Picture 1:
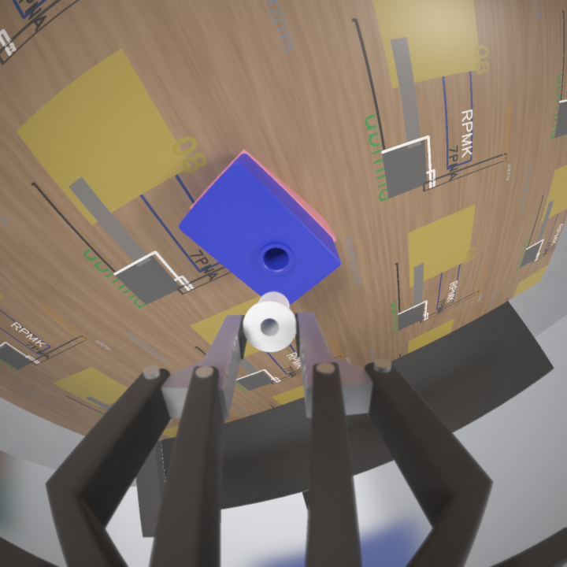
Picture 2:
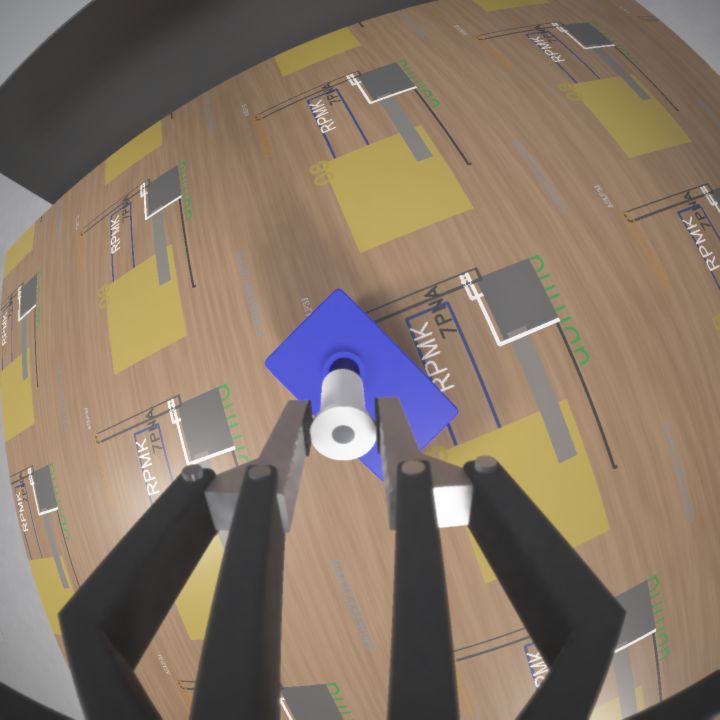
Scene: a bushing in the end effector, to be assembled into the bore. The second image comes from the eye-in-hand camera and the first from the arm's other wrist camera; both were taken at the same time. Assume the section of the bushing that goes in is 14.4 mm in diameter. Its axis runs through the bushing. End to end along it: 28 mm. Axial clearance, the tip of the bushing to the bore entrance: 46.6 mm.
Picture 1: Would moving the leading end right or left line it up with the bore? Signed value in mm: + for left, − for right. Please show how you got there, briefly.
Leading end at (273, 307), bore at (276, 259)
Gap along the axis ≈ 46.6 mm
Pushed straight in, it lands at (275, 258)
Its miss has a component of 1.0 px left
Scale that way ≈ 1.73 px/mm
Offset = 1.0 / 1.73 = 0.6 mm
=> -0.6
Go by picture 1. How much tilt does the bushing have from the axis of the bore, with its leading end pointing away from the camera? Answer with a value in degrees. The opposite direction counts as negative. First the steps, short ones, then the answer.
Leading end at (273, 307)
20 mm back along its center line: (270, 320)
If it were straight, that would be at (272, 337)
The difference has a component of 14.4 px toward the camera
At about 1.92 px/mm, that's 14.4 / 1.92 = 7.5 mm
Its tail end leans asin(7.5 / 20) = 22° that way, so its leading end points away from the camera
=> 22
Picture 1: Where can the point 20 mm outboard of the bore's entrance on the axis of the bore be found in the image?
(275, 277)
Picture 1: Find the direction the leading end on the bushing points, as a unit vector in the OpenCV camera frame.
[0.02, -0.18, 0.98]
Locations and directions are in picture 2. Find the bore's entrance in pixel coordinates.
(344, 373)
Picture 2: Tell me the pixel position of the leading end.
(342, 387)
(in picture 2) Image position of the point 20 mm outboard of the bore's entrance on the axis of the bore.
(343, 377)
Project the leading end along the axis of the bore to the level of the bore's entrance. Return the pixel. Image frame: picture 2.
(345, 374)
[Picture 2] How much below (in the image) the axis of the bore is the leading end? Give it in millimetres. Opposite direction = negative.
0.7
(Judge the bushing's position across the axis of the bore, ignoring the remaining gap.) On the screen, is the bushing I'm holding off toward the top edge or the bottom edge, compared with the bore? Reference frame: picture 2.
bottom
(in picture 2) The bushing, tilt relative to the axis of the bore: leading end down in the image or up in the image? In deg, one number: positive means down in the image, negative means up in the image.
-22
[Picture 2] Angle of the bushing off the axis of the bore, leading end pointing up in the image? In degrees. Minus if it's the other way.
22
